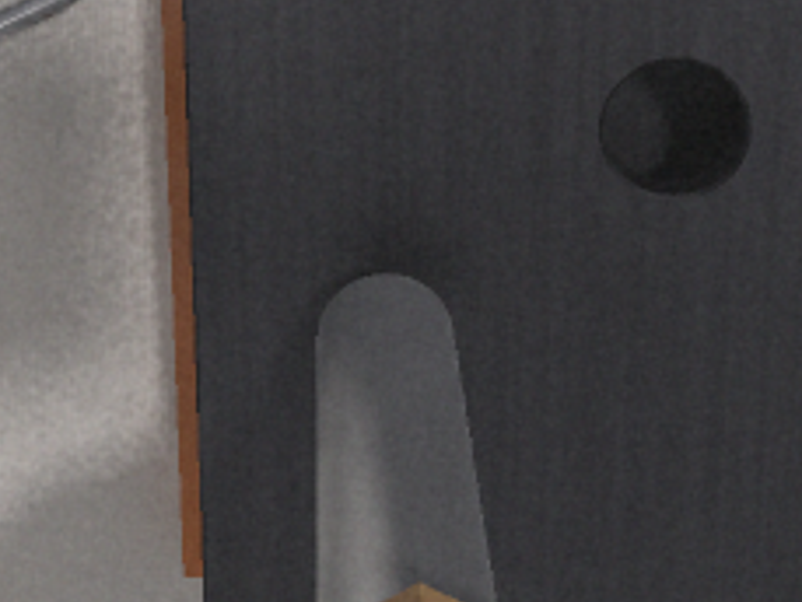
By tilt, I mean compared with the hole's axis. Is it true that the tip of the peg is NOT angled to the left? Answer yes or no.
no
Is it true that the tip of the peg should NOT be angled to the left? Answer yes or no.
yes
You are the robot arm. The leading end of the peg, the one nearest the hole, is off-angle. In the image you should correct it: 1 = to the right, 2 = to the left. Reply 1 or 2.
1
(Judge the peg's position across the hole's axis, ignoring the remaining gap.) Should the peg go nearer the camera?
Yes
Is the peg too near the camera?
No
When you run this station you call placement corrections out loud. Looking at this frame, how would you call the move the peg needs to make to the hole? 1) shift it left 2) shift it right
2
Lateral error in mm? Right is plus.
-26 mm
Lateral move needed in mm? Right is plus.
26 mm
